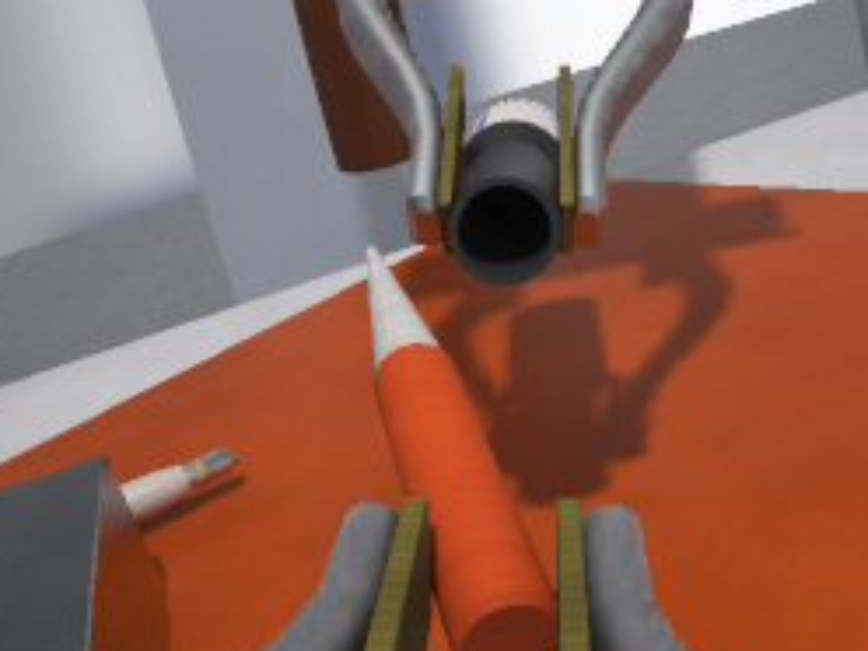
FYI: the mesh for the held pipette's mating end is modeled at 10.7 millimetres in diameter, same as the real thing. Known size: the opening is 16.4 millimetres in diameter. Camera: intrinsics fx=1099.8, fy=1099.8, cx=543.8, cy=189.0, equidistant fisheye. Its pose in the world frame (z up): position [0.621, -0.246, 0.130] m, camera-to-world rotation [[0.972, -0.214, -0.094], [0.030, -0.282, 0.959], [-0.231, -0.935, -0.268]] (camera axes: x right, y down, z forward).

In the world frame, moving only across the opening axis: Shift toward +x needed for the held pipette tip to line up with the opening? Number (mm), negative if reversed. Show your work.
Move to the right ≈ 23.2 mm, along [0.97, 0.03, -0.23]
Move toward the bottom of the picture ≈ -3.7 mm, along [-0.23, -0.11, -0.97]
x: 23.2 × 0.97 + -3.7 × -0.23 = 23.4 mm
=> 23.4
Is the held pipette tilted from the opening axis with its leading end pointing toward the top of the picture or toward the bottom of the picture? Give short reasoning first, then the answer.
Leading end at [371, 252]
50 mm back along its center line: [420, 395]
If it were straight, that would be at [314, 341]
The difference has a component of 58.9 px toward the bottom of the picture
At about 7.09 px/mm, that's 58.9 / 7.09 = 8.3 mm
Its back end leans asin(8.3 / 50) = 10° that way, so its leading end points toward the top of the picture
=> up
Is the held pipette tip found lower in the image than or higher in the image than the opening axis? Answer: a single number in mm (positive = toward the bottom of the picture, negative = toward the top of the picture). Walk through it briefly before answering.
Leading end at [371, 252], opening at [504, 231]
Gap along the axis ≈ 0.5 mm
Pushed straight in, it lands at [372, 252]
Its miss has a component of 20.8 px toward the bottom of the picture
Scale that way ≈ 5.6 px/mm
Offset = 20.8 / 5.6 = 3.7 mm
=> 3.7
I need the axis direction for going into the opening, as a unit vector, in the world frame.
[-0.05, 0.99, -0.10]
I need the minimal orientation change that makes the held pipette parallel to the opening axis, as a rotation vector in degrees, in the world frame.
[-13, -2, -13]
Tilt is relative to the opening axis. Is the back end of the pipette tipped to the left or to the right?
right
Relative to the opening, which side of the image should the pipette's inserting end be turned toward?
Right
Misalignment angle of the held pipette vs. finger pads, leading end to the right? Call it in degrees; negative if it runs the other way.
-16
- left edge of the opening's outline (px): [457, 231]
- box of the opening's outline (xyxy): [457, 185, 551, 277]
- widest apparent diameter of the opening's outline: 94 px
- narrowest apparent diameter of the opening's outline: 91 px
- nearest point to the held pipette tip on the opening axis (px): [504, 232]
